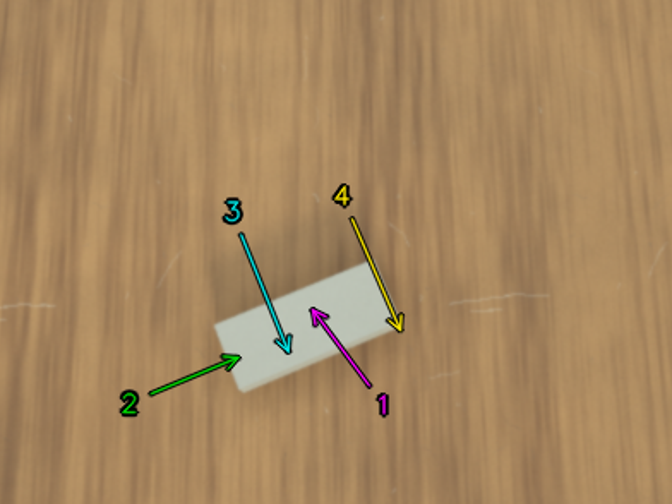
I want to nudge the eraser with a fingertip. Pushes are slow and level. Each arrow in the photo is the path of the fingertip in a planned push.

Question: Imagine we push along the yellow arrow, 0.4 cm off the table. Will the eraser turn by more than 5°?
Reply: Yes.

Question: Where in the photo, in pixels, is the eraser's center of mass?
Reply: (308, 326)

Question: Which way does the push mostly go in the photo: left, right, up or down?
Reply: down

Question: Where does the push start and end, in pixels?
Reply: From (352, 218) to (400, 330)
